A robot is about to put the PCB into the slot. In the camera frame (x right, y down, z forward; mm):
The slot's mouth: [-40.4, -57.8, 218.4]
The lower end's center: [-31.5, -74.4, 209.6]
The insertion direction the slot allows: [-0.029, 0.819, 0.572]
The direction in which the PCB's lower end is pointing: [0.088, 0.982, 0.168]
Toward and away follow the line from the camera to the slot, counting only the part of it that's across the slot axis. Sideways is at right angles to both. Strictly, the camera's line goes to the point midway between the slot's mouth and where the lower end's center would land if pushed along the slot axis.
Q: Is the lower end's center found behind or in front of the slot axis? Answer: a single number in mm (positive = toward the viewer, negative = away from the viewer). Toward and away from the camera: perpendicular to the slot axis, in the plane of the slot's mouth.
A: -1

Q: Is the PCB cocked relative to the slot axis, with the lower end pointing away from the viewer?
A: no

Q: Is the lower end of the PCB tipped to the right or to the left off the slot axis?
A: right

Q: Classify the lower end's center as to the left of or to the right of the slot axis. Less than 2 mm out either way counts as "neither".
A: right
